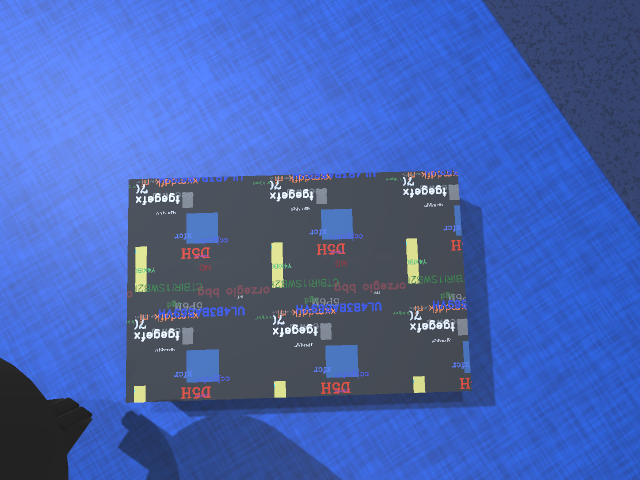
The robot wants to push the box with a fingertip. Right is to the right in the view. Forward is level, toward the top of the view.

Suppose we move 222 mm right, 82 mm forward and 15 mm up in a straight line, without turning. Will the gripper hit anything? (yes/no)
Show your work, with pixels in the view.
Path of the gripper's tip: (75, 412) to (567, 230)
Height above the table: 32 mm to 47 mm
After 18 mm, a finger hits the box at (127, 401).
Answer: yes
